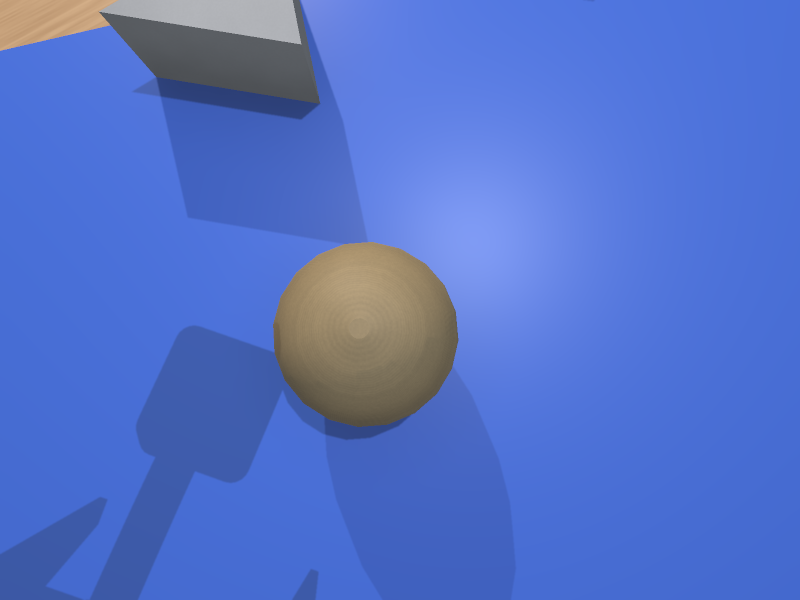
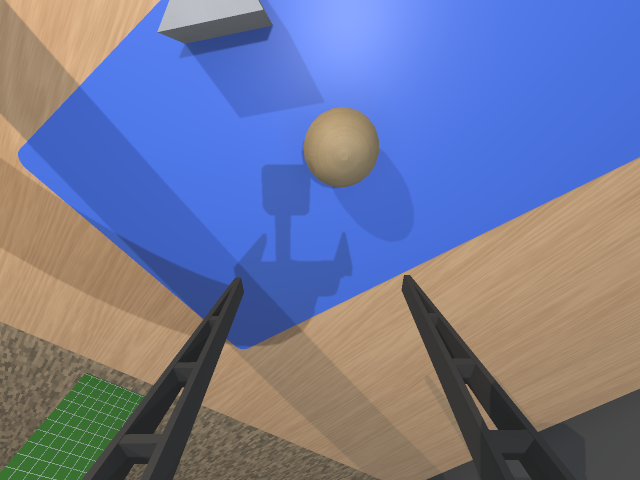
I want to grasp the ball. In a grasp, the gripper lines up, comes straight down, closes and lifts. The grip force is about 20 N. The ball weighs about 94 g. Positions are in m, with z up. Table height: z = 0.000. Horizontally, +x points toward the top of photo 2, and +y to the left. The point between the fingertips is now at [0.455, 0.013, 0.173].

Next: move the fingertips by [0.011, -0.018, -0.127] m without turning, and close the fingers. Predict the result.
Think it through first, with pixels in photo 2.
Open fingertips: [296, 188] and [384, 186]
Their height above the table: 0.046 m
Way in: clear.
The fingers overlap it by 0.008 m from their tips.
They meet a corner or a slope.
That's too steep for friction to hold.
Answer: It slips out as the fingers close.

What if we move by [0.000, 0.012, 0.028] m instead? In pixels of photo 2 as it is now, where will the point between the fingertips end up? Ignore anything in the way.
[294, 327]

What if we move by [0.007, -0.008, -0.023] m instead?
[337, 248]
